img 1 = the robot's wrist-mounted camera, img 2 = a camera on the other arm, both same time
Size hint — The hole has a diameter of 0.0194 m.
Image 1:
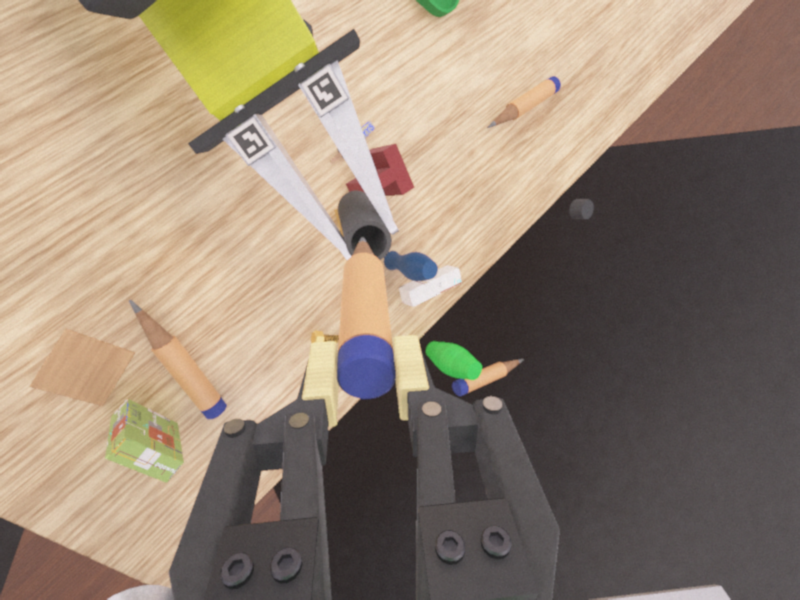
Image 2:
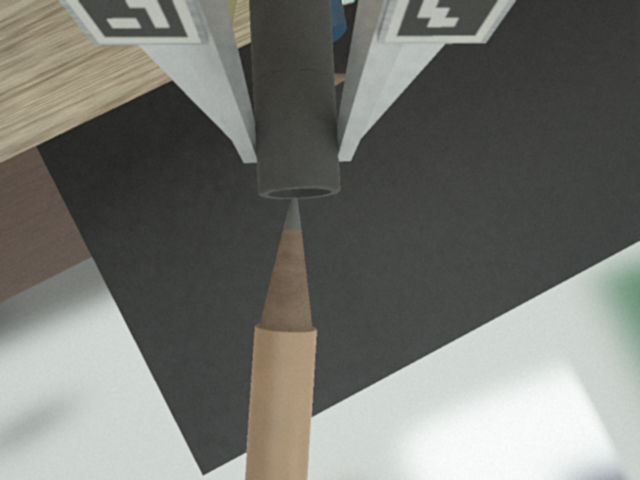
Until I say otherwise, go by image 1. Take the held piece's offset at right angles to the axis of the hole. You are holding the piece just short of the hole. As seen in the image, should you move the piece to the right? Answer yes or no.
Yes
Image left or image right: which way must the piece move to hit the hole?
Image right
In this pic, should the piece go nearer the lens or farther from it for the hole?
Farther
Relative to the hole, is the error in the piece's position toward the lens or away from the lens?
Toward the lens
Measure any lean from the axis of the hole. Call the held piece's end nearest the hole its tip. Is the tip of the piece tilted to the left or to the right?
The tip is tilted to the right.
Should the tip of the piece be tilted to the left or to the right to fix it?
The tip should be tilted to the left.
